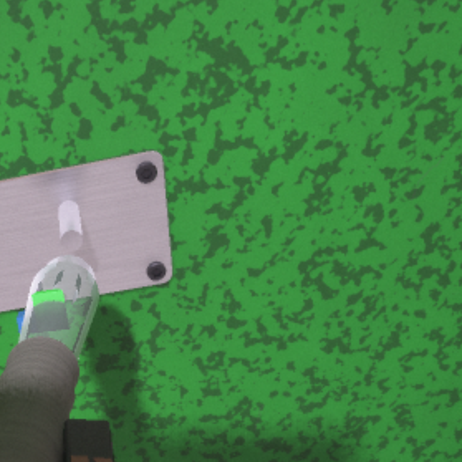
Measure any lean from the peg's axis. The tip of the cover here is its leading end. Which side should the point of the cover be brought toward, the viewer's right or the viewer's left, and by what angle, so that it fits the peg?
The viewer's left, 7°
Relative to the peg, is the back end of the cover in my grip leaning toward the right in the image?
No
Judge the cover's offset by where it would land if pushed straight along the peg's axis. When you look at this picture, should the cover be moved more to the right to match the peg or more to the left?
right
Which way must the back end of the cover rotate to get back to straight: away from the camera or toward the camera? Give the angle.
Away from the camera, 8°
